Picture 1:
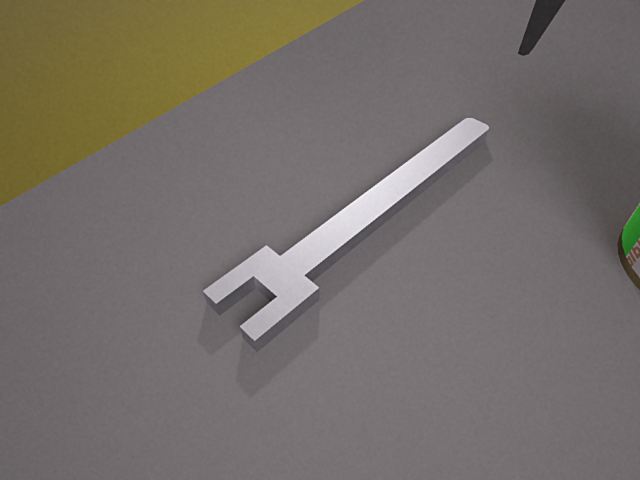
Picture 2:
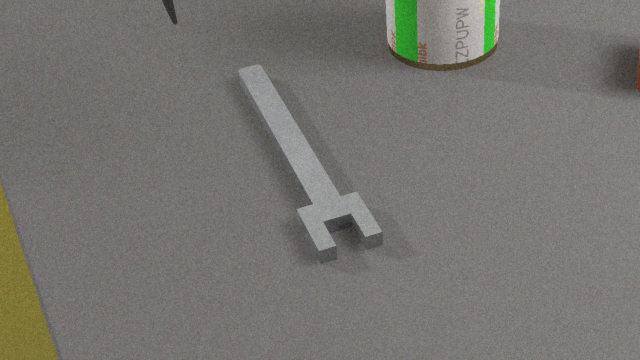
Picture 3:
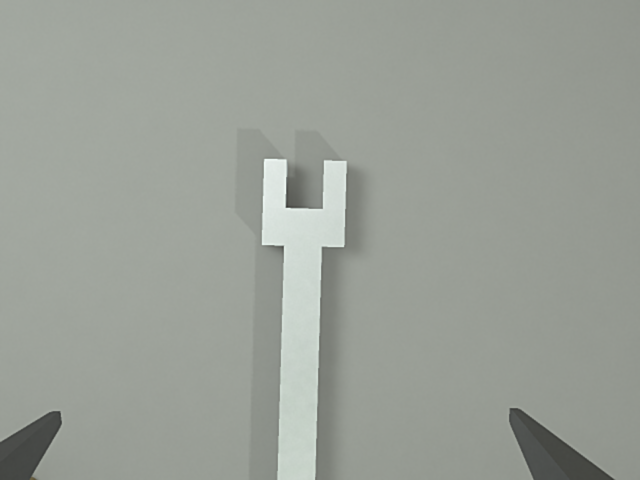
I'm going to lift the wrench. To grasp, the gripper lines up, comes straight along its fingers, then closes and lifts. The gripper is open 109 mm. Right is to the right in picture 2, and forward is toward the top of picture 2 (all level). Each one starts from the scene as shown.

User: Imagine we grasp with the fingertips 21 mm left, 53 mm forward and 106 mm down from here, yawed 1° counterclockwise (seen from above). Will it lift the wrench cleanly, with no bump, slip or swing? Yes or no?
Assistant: Yes

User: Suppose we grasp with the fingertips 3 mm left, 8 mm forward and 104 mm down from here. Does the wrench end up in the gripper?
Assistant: Yes

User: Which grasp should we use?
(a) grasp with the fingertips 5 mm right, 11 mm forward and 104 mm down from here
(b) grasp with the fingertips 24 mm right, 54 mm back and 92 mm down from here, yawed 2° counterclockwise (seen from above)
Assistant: (a)

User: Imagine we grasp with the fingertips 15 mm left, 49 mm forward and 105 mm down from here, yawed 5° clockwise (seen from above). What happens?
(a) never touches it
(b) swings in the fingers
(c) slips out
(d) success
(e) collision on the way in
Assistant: d

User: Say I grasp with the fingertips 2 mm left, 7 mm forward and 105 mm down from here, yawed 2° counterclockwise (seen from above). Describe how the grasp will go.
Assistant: It's held firmly, and lifts cleanly.

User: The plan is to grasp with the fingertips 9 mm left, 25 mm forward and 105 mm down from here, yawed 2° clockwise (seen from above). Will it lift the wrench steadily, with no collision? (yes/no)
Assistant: yes
